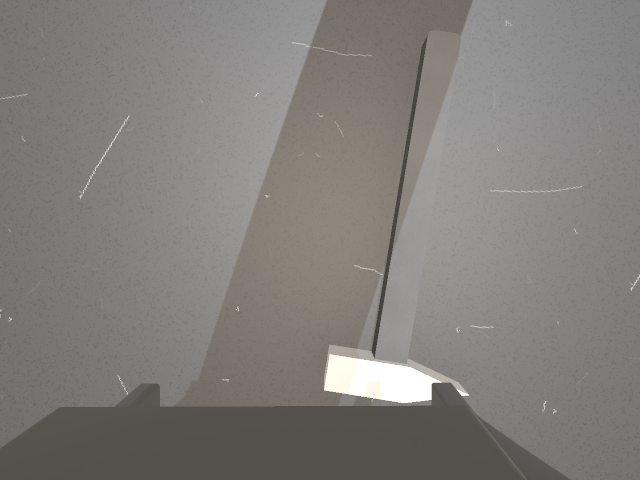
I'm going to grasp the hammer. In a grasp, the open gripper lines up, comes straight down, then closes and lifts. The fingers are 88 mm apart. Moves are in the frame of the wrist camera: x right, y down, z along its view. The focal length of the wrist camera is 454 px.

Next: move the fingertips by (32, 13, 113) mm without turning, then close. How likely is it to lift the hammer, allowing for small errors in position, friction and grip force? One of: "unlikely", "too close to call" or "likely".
likely

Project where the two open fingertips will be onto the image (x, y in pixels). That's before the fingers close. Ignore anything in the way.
(285, 353) and (438, 353)

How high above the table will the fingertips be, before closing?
6 mm

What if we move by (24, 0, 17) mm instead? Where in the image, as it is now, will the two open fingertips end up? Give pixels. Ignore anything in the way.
(243, 383) and (486, 382)

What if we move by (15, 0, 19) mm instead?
(220, 382) and (460, 381)

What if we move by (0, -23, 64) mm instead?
(208, 302) and (397, 301)

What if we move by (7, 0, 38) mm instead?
(210, 367) and (425, 366)

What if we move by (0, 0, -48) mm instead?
(84, 477) and (484, 476)

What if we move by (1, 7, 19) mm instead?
(183, 400) and (422, 400)

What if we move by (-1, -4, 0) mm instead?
(157, 388) and (427, 387)

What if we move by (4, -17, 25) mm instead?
(193, 331) and (425, 330)
